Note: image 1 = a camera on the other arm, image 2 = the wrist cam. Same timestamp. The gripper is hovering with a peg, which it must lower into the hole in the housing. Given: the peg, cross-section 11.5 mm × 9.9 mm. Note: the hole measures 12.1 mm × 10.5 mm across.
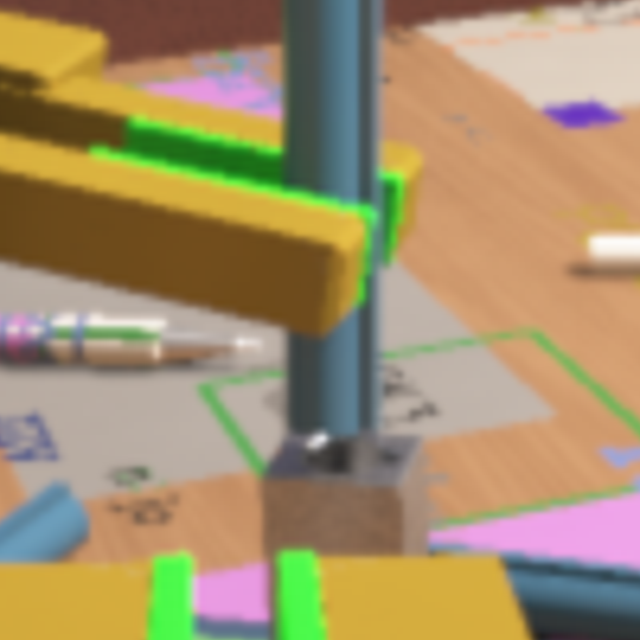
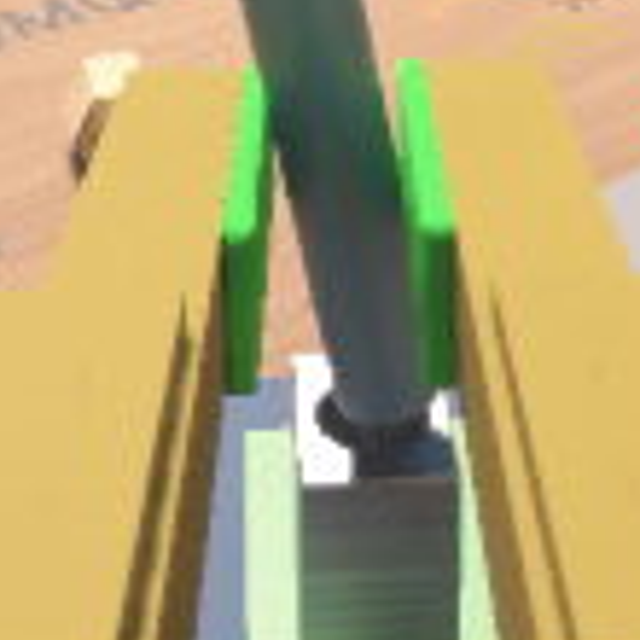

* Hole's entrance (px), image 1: (343, 454)
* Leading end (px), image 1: (325, 426)
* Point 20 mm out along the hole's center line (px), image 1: (336, 302)
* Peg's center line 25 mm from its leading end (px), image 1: (324, 224)
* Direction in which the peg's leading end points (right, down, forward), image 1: [0.01, 0.99, 0.15]
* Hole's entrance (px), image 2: (372, 412)
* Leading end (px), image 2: (389, 386)
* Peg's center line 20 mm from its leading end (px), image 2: (346, 198)
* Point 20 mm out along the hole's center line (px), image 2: (372, 224)
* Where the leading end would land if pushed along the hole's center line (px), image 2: (389, 424)
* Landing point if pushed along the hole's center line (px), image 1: (326, 458)

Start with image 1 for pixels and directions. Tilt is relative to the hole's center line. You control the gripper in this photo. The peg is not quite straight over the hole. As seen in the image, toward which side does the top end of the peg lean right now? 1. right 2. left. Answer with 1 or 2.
1

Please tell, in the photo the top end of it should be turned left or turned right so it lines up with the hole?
left

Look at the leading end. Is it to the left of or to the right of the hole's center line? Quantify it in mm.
2.1 mm left

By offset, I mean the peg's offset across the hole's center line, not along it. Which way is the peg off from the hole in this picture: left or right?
left

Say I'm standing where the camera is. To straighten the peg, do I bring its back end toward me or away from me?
Toward

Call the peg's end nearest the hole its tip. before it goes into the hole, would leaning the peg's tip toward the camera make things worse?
yes

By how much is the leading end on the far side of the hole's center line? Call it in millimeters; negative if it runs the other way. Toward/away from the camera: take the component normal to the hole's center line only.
-0.9
